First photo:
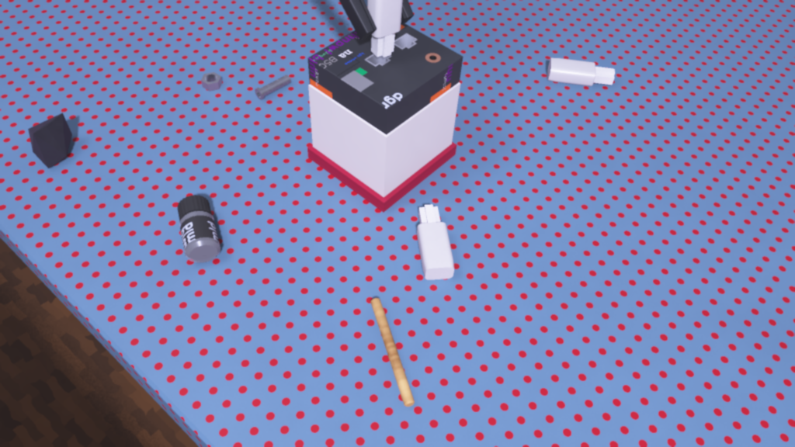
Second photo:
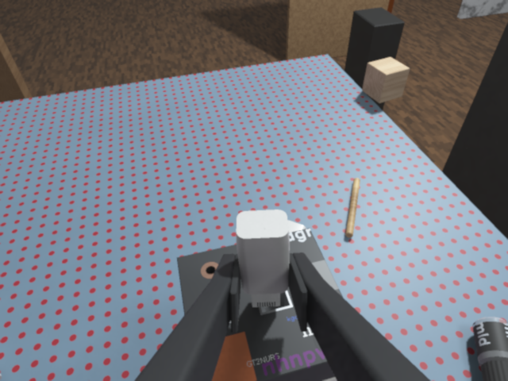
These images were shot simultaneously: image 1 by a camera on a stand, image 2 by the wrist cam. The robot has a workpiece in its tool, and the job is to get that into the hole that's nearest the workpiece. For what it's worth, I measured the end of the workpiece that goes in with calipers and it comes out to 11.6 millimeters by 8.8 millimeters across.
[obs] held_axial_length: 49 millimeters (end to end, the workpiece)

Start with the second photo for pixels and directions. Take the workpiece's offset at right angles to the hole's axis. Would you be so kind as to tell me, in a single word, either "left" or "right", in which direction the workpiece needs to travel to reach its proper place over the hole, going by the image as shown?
right

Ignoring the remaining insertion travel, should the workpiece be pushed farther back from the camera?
Yes.

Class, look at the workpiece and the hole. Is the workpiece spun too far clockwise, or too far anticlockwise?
clockwise
